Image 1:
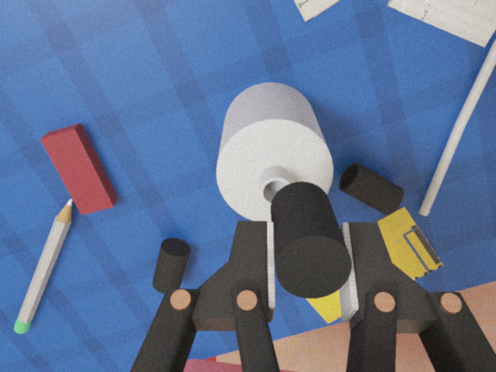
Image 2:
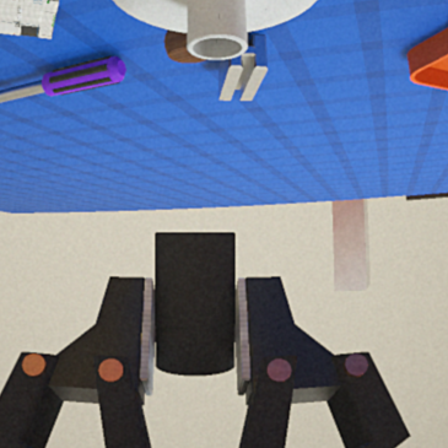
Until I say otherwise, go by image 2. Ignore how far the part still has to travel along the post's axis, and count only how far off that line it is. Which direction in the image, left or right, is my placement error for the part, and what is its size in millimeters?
Left, 5 mm
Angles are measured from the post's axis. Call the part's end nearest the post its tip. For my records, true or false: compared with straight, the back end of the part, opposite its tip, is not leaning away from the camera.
False
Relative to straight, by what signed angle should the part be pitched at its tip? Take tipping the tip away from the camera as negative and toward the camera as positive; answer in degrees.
-3°
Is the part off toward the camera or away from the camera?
away from the camera
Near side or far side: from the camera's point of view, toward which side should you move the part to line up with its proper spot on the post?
Near side
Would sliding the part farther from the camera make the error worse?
Yes
